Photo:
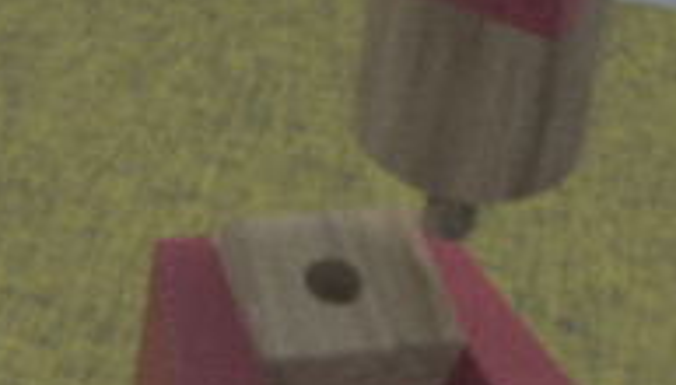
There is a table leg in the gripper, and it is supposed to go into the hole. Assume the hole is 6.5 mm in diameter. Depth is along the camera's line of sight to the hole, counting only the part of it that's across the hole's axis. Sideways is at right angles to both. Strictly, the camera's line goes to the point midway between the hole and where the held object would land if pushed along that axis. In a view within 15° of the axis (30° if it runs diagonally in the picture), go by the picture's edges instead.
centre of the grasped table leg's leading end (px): (447, 224)
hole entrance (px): (334, 281)
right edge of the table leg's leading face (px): (474, 231)
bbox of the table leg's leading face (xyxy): [420, 205, 474, 243]
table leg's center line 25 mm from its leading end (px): (486, 24)
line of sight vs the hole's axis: 43°
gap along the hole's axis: 0.58 cm
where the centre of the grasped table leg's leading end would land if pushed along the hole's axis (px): (432, 261)
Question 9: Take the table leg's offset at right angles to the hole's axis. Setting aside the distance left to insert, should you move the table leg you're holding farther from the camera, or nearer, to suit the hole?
Nearer
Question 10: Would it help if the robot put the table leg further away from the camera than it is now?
No
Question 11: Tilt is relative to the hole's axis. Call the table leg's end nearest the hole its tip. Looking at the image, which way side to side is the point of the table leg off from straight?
Right
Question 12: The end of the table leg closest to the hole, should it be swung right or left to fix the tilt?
It should be swung left.
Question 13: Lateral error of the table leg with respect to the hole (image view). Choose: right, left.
Right
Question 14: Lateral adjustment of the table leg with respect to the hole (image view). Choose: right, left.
Left
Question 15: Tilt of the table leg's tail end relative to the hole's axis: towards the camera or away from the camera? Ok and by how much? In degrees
0°
